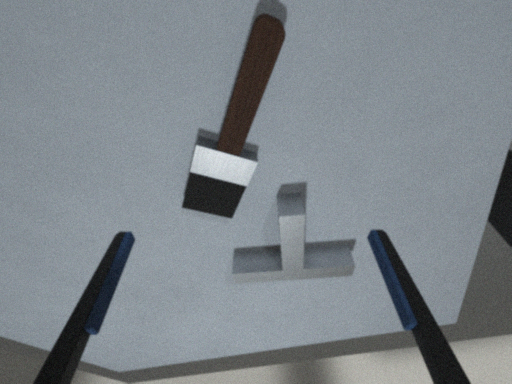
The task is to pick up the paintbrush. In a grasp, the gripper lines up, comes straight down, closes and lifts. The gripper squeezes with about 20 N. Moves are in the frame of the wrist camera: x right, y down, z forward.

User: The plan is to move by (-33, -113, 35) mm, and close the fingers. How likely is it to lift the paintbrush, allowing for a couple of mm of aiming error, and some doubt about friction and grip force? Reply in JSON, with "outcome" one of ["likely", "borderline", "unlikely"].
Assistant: {"outcome": "unlikely"}

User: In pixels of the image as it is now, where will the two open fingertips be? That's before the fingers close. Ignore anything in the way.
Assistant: (104, 9) and (278, 10)

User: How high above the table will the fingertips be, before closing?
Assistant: 7 mm
